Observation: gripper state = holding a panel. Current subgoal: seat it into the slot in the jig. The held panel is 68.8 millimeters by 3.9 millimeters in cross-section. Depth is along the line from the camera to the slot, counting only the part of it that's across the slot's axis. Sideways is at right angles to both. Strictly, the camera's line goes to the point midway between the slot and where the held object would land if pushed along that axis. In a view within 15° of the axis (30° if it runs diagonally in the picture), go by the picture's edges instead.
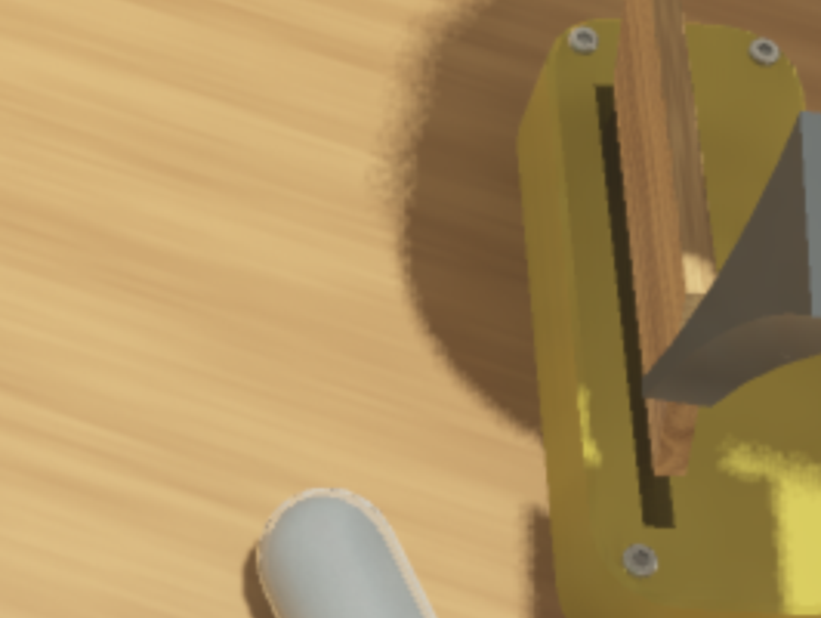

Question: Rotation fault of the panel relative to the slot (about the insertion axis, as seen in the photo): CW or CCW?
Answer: CW
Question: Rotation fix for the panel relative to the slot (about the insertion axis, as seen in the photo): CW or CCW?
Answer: CCW
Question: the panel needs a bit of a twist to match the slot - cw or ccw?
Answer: ccw
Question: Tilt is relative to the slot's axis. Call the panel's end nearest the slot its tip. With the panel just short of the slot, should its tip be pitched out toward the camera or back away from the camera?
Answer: Back away from the camera
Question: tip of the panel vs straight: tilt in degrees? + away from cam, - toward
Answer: -5°
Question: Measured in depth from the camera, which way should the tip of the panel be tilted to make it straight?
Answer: Away from the camera
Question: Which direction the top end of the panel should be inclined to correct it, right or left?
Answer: It should be inclined to the right.
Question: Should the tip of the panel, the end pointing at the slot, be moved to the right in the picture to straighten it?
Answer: No
